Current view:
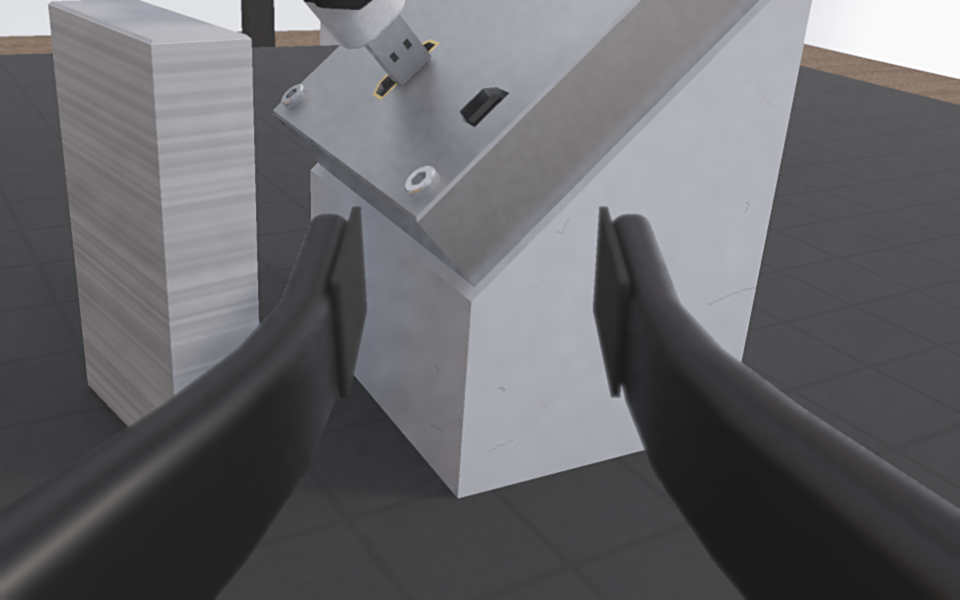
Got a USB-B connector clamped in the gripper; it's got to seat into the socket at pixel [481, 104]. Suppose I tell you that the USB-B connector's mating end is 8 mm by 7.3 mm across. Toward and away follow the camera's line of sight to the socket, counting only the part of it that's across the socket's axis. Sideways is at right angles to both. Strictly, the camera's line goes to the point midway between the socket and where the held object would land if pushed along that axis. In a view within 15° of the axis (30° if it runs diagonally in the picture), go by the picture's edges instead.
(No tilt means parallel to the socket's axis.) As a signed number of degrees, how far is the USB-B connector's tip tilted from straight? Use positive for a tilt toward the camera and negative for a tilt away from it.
-4°
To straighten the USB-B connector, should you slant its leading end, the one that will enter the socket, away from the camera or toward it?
toward
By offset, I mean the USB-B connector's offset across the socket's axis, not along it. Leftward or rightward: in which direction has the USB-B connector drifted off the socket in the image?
Leftward
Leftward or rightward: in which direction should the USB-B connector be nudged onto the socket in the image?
Rightward
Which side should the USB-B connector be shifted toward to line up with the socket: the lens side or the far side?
the lens side
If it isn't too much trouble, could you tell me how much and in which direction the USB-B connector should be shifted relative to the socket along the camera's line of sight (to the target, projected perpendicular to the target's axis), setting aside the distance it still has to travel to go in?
28.6 mm toward the camera
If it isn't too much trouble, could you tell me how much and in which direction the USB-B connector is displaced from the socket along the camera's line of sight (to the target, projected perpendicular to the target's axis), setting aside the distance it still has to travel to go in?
28.6 mm away from the camera
